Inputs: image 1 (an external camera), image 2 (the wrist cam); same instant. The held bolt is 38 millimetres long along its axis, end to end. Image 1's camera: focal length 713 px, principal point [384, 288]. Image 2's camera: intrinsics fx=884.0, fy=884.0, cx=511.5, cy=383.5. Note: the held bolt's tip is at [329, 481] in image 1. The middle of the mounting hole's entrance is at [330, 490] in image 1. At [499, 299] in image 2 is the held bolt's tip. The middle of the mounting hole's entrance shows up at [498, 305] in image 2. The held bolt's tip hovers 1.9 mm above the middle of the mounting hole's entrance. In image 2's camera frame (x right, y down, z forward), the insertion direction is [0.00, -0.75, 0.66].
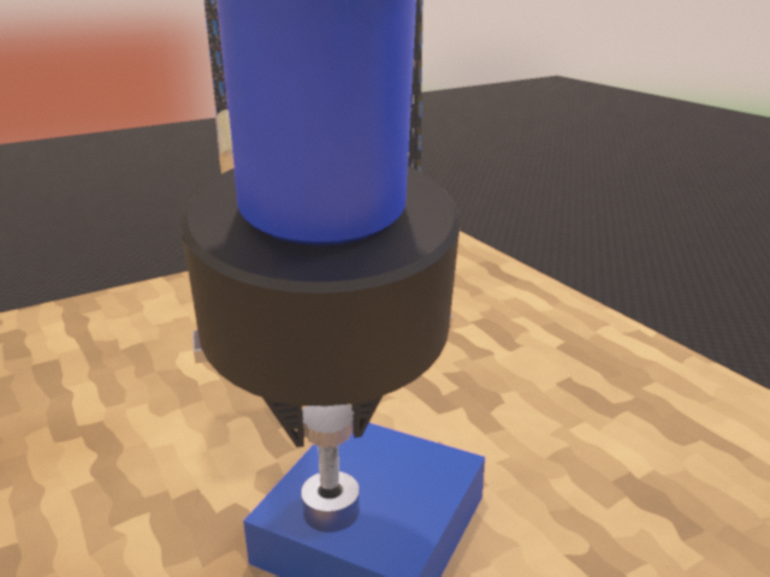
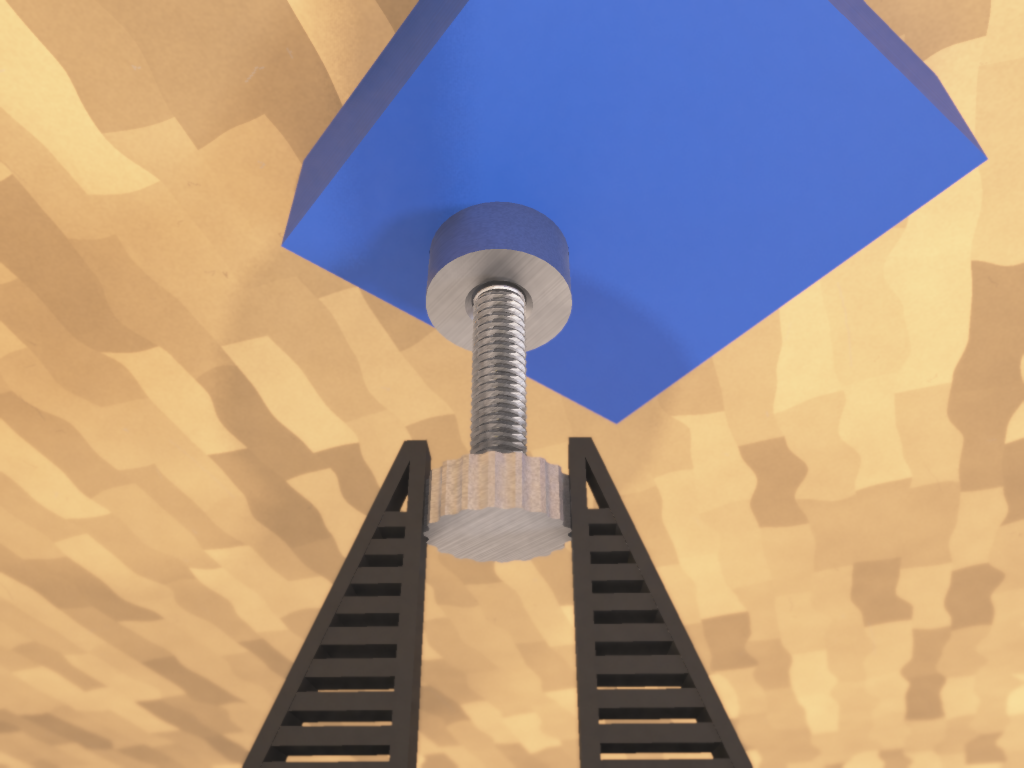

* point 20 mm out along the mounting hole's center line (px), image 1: [328, 450]
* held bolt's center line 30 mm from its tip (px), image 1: [328, 429]
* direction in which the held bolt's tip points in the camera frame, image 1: [-0.03, 0.81, 0.58]
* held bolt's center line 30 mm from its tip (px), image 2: [498, 480]
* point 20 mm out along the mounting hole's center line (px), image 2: [497, 404]
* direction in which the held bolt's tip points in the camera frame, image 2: [0.00, -0.85, 0.52]
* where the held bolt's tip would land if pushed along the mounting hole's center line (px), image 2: [499, 291]
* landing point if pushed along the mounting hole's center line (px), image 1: [329, 485]

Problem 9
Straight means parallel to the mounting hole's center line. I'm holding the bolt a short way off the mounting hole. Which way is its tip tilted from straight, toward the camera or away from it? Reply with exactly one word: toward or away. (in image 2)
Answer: toward

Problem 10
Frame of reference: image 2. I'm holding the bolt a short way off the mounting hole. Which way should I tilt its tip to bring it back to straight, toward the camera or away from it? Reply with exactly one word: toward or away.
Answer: away

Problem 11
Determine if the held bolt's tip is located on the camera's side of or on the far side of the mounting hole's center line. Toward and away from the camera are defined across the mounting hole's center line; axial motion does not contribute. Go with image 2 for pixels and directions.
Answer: camera's side

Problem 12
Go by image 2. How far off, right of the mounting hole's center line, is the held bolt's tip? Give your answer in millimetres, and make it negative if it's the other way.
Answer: 0
